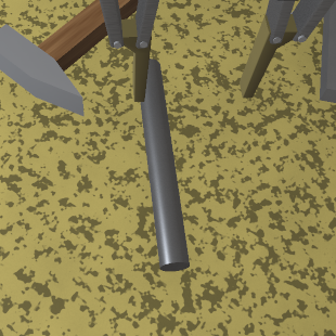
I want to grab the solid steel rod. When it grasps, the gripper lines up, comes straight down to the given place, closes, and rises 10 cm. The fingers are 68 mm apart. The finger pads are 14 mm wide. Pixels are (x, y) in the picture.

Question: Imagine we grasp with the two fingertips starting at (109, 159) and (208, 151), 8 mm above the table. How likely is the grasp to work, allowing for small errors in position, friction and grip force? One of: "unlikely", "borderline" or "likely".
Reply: likely
